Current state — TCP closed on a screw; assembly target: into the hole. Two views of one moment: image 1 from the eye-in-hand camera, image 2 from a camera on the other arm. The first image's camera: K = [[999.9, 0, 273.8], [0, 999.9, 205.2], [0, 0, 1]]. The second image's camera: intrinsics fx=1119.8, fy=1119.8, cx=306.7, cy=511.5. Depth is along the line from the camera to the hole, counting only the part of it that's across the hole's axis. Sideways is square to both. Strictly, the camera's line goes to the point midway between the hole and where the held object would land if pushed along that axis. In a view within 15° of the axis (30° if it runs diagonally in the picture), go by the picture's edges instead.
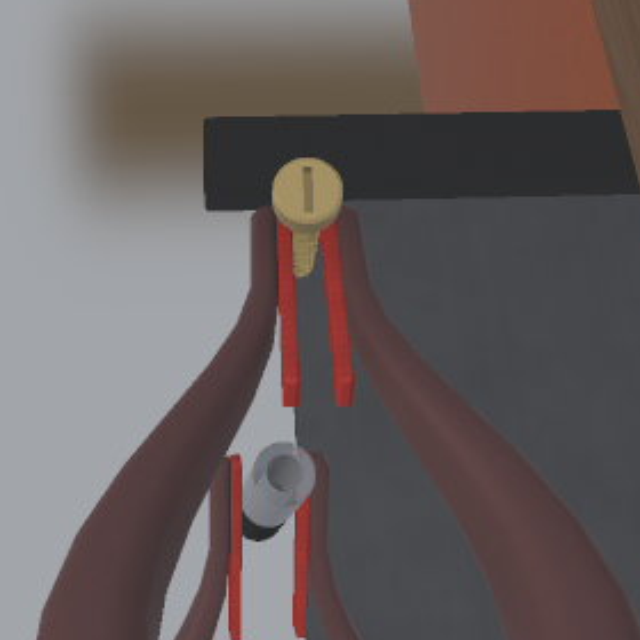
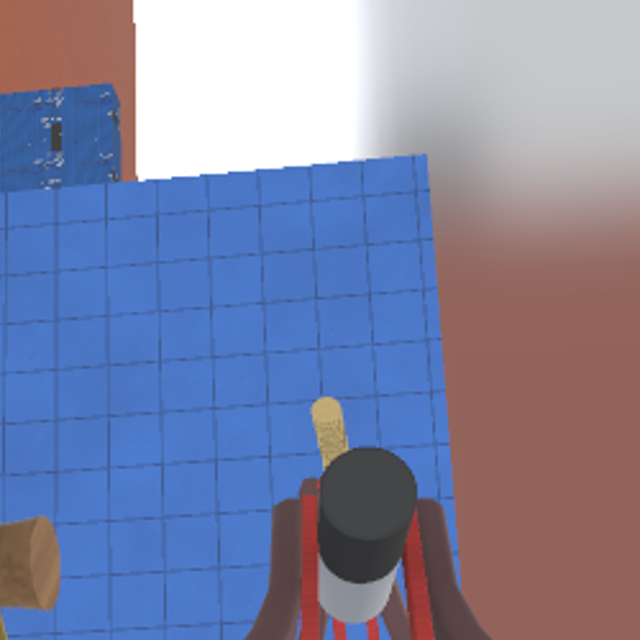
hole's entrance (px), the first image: (284, 473)
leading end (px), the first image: (298, 263)
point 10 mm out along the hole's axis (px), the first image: (293, 460)
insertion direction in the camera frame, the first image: [-0.12, 0.44, 0.89]
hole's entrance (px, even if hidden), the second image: (352, 587)
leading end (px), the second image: (325, 409)
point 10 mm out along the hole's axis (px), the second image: (350, 603)
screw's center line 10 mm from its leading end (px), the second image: (332, 438)
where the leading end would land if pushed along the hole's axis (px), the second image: (327, 379)
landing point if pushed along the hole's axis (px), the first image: (289, 288)
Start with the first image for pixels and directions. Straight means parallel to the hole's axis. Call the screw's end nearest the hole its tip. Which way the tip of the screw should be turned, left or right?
It should be turned to the left.
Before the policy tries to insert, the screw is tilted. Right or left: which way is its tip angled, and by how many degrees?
Right, 3 degrees
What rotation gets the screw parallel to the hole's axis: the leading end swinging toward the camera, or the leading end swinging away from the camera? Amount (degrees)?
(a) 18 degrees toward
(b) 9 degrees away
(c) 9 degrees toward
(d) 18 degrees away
c
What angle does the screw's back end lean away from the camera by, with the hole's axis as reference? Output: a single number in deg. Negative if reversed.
-9
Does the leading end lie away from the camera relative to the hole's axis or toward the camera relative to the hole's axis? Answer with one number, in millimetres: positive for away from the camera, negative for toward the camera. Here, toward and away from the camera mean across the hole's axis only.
29.8
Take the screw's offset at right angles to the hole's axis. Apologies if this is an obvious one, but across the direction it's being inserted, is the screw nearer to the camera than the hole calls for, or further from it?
further
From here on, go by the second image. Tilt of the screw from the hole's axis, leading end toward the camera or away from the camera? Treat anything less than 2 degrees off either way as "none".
away
